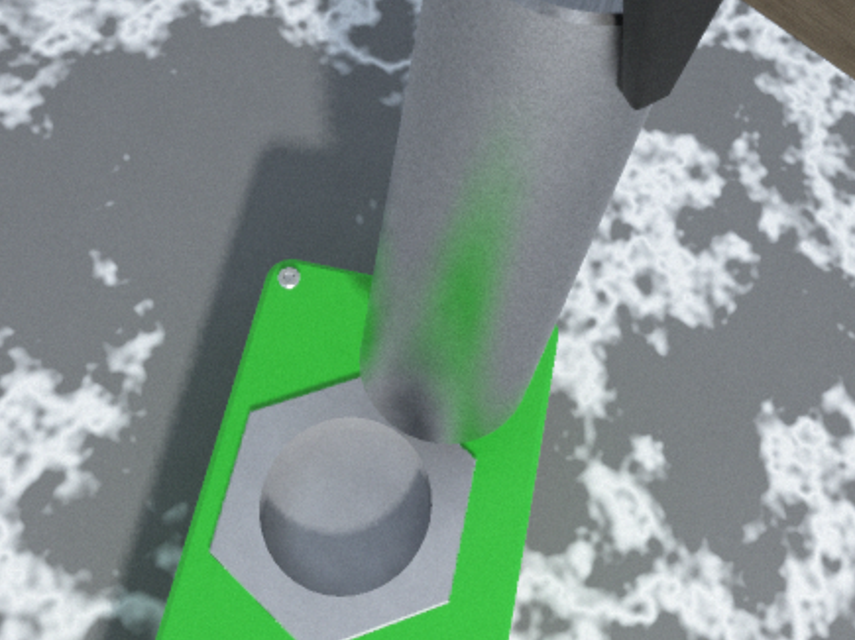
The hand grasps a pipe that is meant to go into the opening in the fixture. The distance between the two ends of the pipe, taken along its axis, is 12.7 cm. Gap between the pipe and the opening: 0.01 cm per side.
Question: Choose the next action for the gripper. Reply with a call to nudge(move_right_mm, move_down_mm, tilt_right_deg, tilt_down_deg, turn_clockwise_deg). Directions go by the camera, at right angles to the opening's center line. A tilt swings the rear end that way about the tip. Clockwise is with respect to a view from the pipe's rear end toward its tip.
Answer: nudge(-19.1, 25.1, -5, 9, 0)

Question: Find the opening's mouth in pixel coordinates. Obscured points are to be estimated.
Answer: (346, 503)

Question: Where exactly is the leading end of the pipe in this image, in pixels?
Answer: (445, 360)

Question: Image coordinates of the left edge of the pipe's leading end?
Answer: (359, 355)

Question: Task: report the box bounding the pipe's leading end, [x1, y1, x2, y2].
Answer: [359, 284, 528, 443]

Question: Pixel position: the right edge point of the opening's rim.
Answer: (431, 505)

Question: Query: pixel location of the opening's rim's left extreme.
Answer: (259, 502)

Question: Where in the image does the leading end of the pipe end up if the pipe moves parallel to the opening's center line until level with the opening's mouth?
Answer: (441, 386)

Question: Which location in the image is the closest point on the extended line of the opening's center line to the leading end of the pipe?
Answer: (344, 485)
